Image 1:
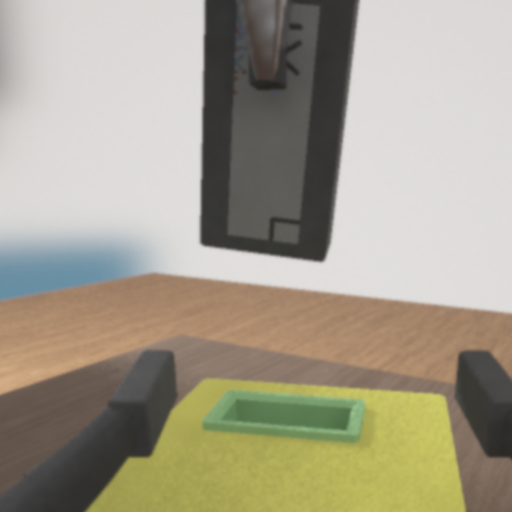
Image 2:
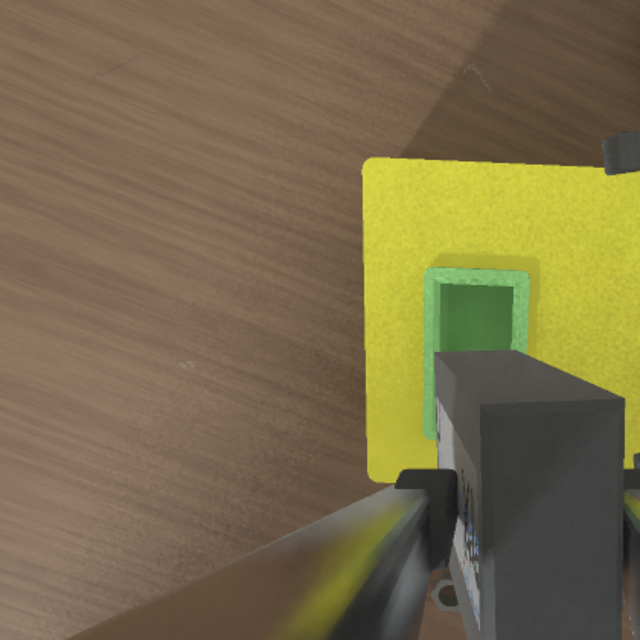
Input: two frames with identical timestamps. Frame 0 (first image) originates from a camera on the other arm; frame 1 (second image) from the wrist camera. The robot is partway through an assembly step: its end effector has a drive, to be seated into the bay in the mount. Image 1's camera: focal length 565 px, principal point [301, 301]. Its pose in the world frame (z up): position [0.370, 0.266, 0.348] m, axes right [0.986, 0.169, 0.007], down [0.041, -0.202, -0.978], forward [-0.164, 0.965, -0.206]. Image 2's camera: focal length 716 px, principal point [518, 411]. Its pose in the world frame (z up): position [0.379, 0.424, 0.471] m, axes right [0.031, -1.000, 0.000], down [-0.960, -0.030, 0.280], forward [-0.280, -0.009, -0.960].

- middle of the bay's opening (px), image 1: [287, 410]
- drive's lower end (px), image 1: [267, 247]
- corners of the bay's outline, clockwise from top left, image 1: [236, 394], [352, 403], [346, 428], [217, 417]
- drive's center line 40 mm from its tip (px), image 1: [277, 108]
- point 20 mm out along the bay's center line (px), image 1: [287, 351]
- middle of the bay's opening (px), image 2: [474, 358]
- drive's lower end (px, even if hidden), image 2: [476, 438]
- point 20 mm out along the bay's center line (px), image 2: [470, 375]
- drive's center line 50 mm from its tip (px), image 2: [522, 510]
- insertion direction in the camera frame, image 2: [0.00, -0.28, 0.96]
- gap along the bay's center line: 53.3 mm
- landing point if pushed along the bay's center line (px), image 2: [486, 378]
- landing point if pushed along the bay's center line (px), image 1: [268, 413]
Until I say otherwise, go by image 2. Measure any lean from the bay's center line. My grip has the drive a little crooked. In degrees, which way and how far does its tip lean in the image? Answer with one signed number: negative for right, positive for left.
10.8°
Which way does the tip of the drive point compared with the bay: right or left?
Left
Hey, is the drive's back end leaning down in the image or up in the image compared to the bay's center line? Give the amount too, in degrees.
up, 6.4 degrees
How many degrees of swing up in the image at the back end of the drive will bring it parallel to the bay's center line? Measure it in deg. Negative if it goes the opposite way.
-6.4
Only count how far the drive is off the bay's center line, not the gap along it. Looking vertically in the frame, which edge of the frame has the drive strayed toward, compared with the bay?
The bottom edge
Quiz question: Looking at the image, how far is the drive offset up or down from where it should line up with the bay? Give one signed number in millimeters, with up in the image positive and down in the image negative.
-5.7 mm
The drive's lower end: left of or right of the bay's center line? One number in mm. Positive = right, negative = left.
3.3
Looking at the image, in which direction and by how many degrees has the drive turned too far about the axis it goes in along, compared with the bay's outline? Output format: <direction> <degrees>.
counterclockwise 2.4
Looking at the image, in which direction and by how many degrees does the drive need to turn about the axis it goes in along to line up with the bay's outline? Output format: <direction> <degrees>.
clockwise 2.4
